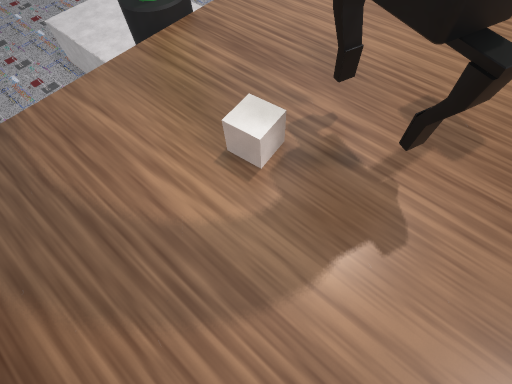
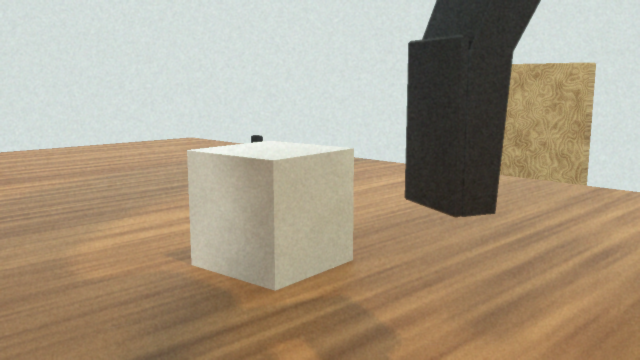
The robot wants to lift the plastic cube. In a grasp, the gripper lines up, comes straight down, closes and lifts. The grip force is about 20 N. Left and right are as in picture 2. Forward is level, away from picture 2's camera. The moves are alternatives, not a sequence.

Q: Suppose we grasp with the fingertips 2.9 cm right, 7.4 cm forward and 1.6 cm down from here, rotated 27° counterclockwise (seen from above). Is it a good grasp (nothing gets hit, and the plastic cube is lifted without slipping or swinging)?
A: No.

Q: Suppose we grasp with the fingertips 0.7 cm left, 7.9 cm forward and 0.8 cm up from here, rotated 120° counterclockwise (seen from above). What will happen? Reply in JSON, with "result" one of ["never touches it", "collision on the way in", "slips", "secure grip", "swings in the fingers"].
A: {"result": "never touches it"}

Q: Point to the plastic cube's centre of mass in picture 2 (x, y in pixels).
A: (272, 206)

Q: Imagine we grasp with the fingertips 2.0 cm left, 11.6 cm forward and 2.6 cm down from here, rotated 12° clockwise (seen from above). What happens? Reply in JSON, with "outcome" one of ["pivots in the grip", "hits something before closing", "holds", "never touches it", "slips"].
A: {"outcome": "slips"}

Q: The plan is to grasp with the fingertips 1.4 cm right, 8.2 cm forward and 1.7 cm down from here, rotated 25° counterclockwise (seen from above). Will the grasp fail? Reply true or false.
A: false

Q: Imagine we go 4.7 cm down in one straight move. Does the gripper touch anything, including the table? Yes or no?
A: Yes
